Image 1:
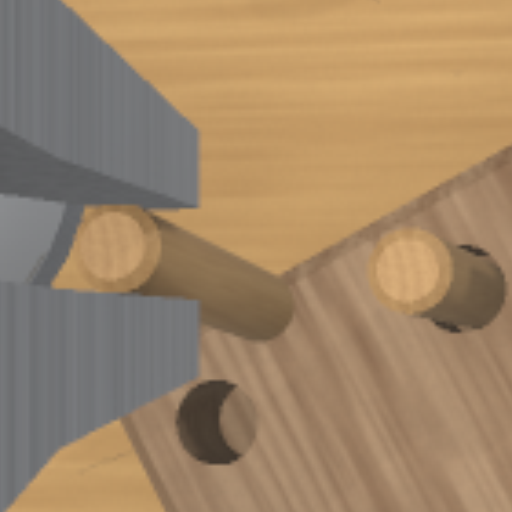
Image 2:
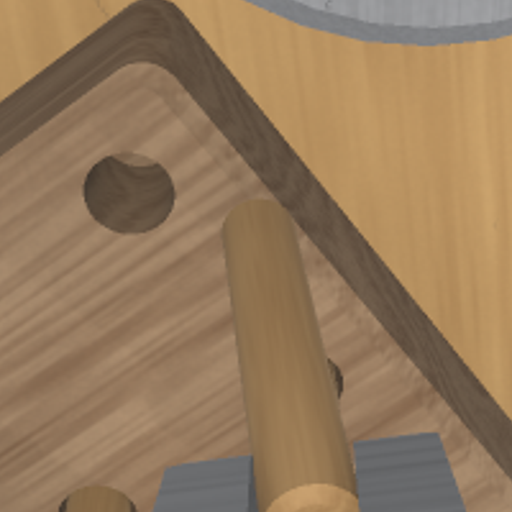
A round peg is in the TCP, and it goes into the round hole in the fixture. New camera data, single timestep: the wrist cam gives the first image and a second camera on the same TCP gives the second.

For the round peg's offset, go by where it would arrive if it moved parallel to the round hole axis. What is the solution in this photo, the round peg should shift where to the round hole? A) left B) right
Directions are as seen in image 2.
A

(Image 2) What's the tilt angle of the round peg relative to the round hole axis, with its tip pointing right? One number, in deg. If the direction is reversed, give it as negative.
-3

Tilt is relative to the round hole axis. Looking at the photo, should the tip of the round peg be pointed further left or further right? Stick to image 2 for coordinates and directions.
It should be pointed further right.

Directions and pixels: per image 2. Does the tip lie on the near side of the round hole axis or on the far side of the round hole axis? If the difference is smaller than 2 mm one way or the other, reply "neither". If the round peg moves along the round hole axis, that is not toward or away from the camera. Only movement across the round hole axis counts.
Far side

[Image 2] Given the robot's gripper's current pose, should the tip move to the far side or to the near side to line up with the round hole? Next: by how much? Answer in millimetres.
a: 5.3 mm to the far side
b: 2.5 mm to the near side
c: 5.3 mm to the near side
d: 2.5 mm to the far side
b
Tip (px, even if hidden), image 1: [262, 307]
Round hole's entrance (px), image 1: [216, 422]
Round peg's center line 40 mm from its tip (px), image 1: [145, 259]
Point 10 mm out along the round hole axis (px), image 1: [189, 424]
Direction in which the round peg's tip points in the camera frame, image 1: [0.27, 0.09, 0.96]
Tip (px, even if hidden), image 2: [257, 227]
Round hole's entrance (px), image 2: [129, 194]
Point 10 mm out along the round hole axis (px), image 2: [122, 239]
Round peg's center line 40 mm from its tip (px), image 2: [301, 461]
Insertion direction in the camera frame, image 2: [-0.09, -0.51, 0.86]
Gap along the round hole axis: 1.2 mm
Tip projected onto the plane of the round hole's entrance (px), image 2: [257, 222]
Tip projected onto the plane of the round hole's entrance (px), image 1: [264, 307]

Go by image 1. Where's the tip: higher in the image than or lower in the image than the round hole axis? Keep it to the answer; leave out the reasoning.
Higher
